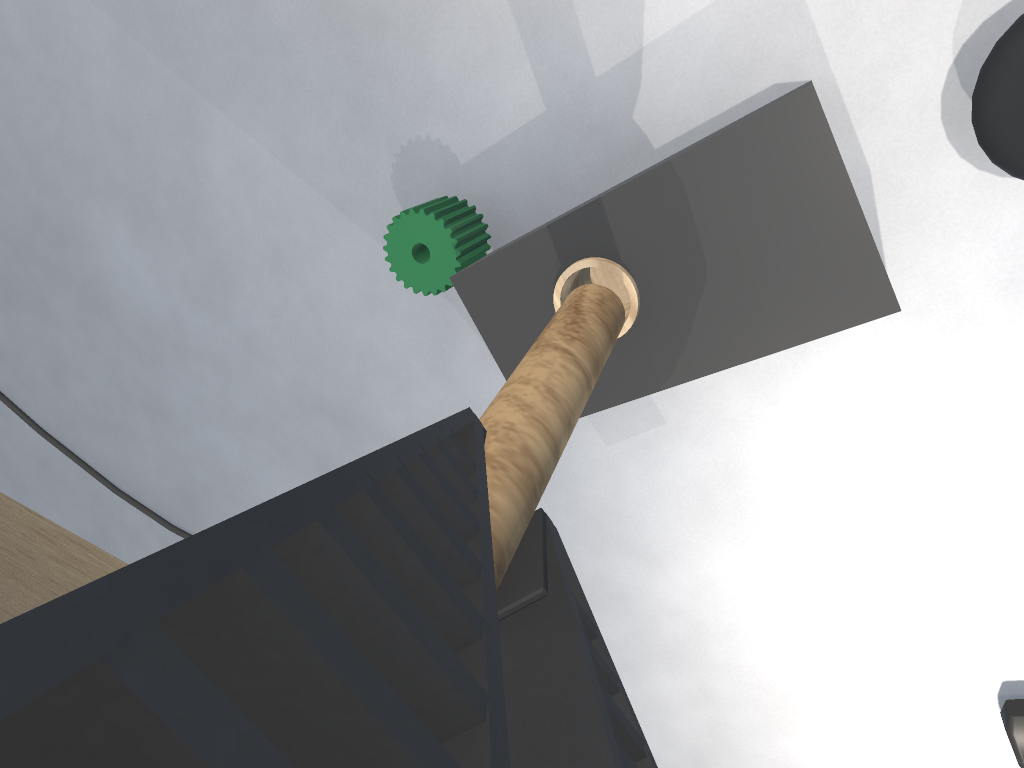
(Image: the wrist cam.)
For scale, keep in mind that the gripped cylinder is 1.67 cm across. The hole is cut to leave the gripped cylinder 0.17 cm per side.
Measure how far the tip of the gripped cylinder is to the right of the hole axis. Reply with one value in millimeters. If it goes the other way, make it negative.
2
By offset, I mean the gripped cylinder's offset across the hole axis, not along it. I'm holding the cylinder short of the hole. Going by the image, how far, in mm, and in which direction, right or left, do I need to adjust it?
2 mm, left
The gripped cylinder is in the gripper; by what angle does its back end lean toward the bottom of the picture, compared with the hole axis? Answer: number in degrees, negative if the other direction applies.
4
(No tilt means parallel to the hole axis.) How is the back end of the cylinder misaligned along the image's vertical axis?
Tilted down
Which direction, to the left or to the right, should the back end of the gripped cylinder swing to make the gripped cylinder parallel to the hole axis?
Left
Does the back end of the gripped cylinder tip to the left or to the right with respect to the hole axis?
Right
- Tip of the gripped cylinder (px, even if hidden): (595, 311)
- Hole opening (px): (594, 302)
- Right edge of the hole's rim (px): (630, 307)
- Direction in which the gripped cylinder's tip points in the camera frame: [0.33, -0.48, 0.81]
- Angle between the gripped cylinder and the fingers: 21 degrees
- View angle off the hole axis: 24 degrees
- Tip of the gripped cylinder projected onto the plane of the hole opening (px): (602, 303)
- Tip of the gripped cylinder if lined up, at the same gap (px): (587, 310)
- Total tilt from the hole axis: 5 degrees
